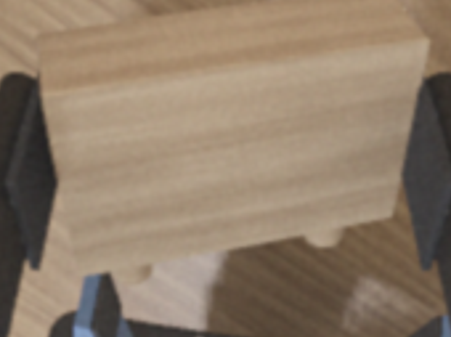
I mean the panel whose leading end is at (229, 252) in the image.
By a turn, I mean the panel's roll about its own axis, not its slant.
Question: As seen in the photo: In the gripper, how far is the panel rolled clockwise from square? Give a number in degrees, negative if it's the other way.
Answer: -14

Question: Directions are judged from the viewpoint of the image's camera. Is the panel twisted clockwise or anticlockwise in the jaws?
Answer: anticlockwise

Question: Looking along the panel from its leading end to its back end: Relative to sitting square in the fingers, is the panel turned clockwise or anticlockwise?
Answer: clockwise

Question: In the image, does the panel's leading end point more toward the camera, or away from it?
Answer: away
